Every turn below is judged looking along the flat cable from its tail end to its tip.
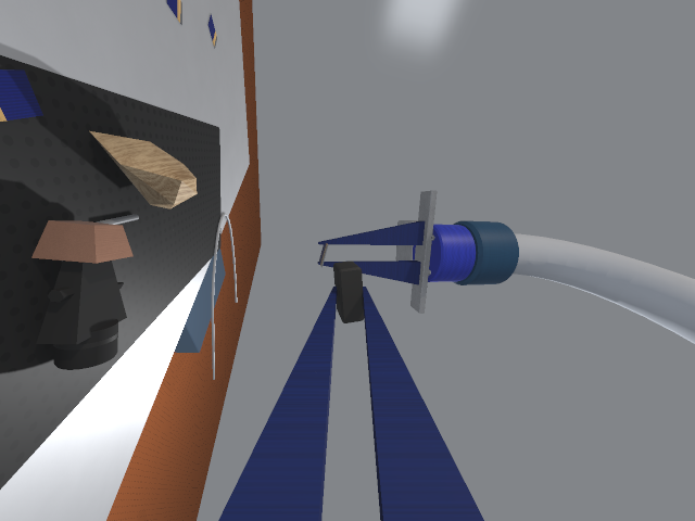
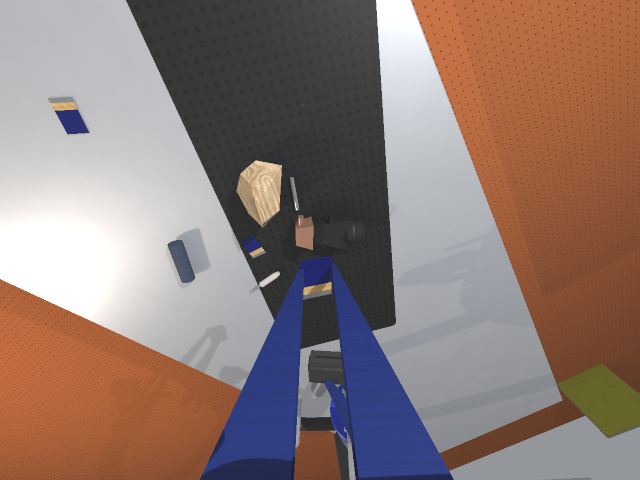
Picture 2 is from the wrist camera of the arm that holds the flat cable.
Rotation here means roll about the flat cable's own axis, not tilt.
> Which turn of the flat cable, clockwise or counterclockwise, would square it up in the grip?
Clockwise

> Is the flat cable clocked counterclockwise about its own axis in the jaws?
Yes

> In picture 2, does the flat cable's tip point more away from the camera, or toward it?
Away
